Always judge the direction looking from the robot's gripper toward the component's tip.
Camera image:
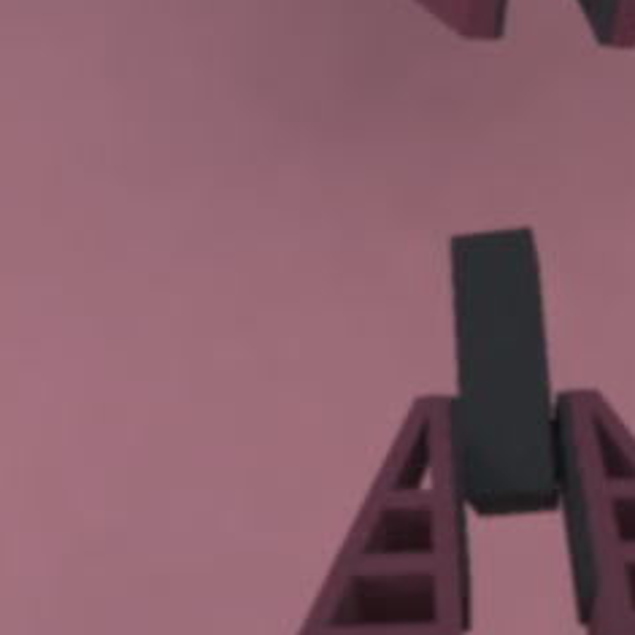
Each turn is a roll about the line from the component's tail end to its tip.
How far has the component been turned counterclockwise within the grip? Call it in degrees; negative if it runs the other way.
+10
